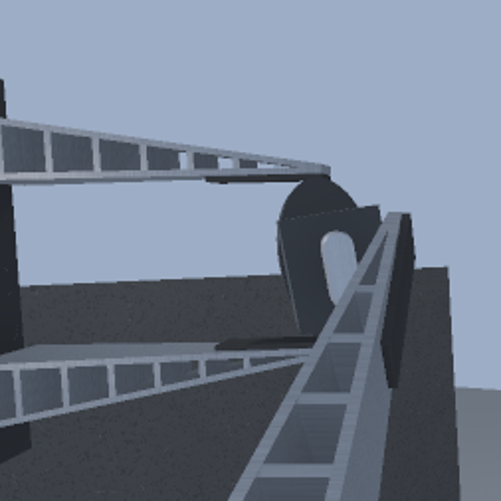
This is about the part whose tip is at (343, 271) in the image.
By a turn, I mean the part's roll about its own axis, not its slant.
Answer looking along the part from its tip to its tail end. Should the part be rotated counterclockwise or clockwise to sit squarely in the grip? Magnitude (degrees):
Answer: clockwise, 8°
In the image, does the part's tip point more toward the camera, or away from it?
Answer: toward
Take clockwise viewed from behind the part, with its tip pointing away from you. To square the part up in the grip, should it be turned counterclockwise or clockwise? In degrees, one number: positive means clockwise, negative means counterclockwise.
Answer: -8
